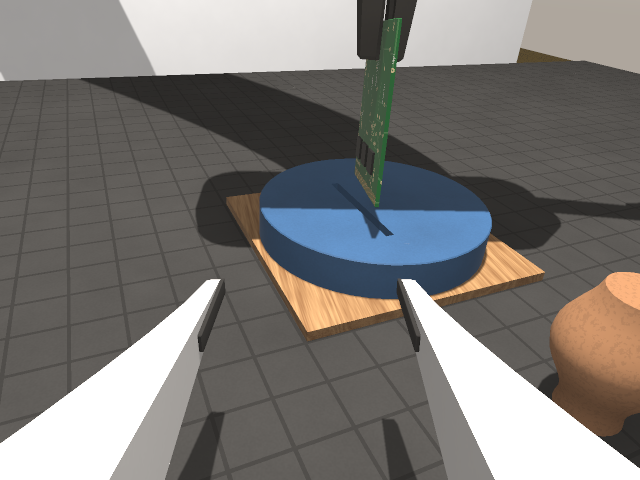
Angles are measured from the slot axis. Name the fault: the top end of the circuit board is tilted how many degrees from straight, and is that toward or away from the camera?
9 degrees away from the camera
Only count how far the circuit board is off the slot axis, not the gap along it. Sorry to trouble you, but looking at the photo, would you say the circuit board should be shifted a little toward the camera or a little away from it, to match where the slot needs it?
away
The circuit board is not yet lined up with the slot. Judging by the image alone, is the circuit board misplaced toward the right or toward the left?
Toward the right
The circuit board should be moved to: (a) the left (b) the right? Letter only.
a
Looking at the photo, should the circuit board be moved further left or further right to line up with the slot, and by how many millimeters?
Further left, 1.5 mm
